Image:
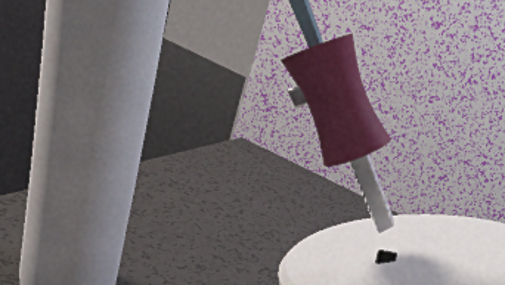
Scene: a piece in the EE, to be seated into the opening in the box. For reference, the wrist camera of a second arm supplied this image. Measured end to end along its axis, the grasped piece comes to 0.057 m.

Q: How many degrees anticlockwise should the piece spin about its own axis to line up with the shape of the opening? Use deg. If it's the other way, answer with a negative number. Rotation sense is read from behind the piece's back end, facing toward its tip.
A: -3
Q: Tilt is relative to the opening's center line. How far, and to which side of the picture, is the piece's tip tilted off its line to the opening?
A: 20° to the right
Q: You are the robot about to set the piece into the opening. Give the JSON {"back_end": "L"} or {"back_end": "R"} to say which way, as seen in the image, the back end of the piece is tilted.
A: {"back_end": "L"}
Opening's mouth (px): (386, 256)
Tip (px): (386, 226)
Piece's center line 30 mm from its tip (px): (307, 22)
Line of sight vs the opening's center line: 69°
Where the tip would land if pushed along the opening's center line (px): (386, 257)
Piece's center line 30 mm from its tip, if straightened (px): (383, 8)
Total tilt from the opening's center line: 20°
